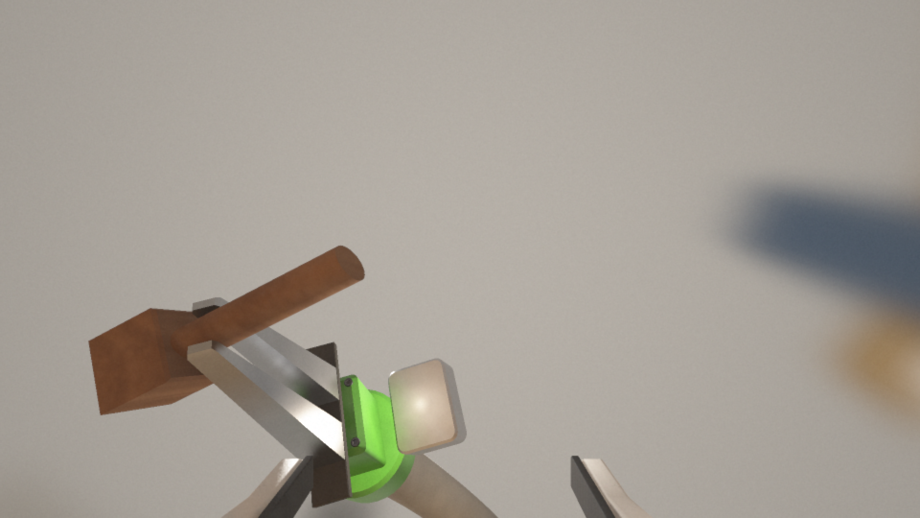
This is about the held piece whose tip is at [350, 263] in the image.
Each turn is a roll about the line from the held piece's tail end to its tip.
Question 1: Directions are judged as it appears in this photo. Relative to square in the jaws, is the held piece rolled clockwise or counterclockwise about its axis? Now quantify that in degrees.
counterclockwise, 18 deg
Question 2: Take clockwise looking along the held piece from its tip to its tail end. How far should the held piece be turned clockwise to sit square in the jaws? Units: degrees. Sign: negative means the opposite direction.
+18
